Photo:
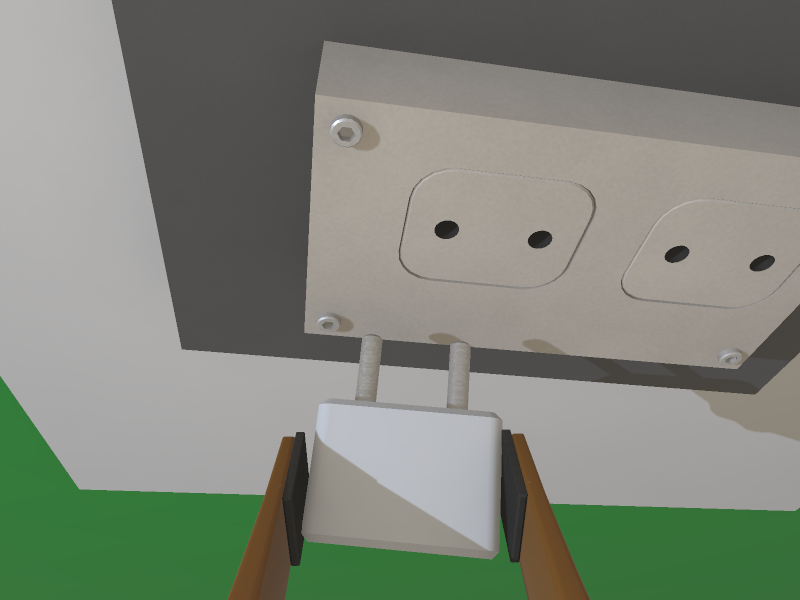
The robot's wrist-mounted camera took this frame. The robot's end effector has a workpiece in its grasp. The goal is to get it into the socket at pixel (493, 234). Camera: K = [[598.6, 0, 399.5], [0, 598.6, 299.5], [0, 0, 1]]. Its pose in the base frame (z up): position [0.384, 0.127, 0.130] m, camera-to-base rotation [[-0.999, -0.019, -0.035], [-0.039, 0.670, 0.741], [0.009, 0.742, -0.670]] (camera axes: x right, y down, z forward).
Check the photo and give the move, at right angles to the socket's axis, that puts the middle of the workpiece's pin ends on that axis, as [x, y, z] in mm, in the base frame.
[-14.2, -22.9, 0.0]
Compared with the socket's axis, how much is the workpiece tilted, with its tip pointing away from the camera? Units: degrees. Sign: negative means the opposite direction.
-19
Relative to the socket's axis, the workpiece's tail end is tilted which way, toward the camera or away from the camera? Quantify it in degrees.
Away, 19 degrees
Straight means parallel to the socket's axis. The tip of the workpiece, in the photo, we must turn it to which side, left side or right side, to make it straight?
left
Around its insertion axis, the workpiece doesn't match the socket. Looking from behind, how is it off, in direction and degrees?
Counter-clockwise by 8°
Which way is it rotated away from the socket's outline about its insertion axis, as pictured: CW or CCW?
CCW
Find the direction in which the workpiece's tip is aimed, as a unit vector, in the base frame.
[-0.08, -0.34, -0.94]
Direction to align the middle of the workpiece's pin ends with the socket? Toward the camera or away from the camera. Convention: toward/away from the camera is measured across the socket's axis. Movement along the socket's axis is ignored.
Toward
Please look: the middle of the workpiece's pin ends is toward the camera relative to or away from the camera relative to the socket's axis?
Away
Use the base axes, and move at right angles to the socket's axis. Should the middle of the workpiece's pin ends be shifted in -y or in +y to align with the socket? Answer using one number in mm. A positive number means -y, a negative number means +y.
22.9
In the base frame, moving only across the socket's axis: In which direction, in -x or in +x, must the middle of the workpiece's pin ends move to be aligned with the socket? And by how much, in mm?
-x, 14.2 mm
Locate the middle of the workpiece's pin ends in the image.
(416, 340)
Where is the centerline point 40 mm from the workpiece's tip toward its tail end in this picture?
(400, 539)
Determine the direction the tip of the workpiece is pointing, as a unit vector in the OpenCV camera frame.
[0.09, -0.92, 0.38]
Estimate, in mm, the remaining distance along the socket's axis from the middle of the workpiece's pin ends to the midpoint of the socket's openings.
8.8 mm
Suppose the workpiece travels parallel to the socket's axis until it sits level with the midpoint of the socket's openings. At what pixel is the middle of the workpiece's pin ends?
(415, 309)
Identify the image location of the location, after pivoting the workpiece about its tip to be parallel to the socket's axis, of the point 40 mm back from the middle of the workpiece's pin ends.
(423, 524)
